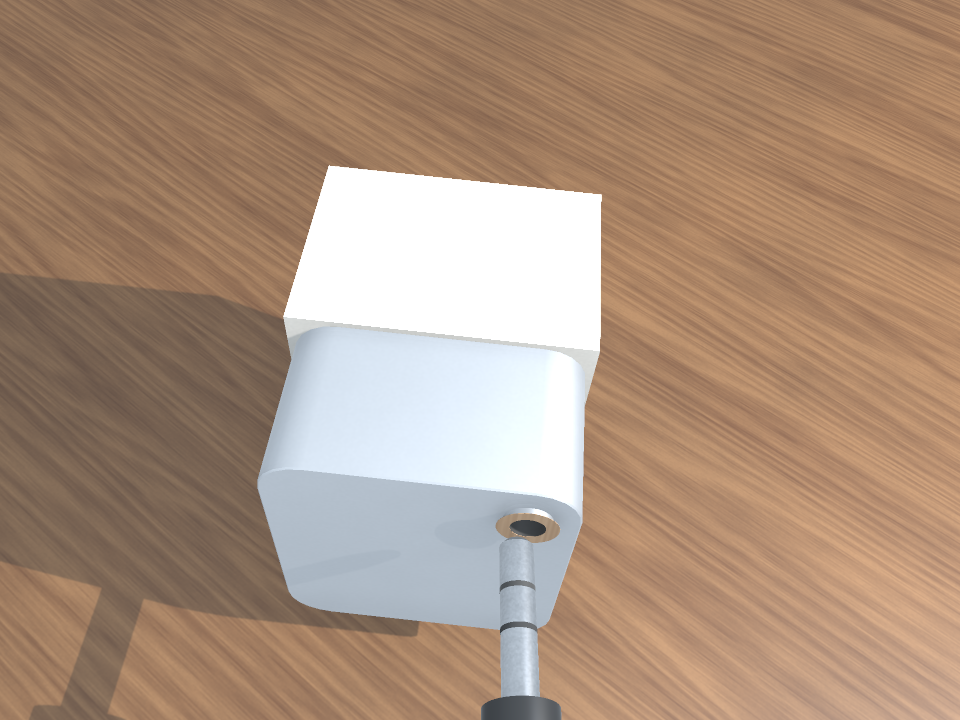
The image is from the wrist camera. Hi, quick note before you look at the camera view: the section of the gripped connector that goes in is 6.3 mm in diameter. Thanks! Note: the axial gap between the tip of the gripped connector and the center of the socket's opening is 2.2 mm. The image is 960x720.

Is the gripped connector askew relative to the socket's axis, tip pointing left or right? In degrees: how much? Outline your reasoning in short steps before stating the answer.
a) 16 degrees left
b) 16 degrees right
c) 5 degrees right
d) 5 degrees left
Tip at (516, 542)
20 mm back along its center line: (519, 648)
If it were straight, that would be at (508, 650)
The difference has a component of 10.4 px right
At about 5.89 px/mm, that's 10.4 / 5.89 = 1.8 mm
Its rear end leans asin(1.8 / 20) = 5° that way, so its tip points left
So: d

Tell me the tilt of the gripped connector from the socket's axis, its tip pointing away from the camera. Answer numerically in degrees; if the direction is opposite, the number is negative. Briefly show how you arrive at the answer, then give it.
If it were straight, the gripped connector would be seen about 64° from end-on
It's seen about 62° from end-on
Its rear end leans 64 - 62 = 2° closer to the camera, so its tip points farther from the camera
So: 2

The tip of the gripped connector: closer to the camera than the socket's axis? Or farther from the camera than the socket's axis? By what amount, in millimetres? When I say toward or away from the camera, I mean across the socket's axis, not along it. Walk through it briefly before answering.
Tip at (516, 542), socket at (527, 528)
Gap along the axis ≈ 2.2 mm
Pushed straight in, it lands at (517, 531)
Its miss has a component of 4.3 px farther from the camera
Scale that way ≈ 2.45 px/mm
Offset = 4.3 / 2.45 = 1.8 mm
So: farther, 1.8 mm

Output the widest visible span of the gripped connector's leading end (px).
24 px

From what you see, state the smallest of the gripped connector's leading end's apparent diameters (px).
11 px

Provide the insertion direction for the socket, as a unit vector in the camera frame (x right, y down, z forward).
[0.09, -0.79, 0.61]

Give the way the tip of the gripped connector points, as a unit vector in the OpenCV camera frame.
[0.00, -0.77, 0.64]

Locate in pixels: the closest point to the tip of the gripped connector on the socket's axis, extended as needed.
(527, 539)
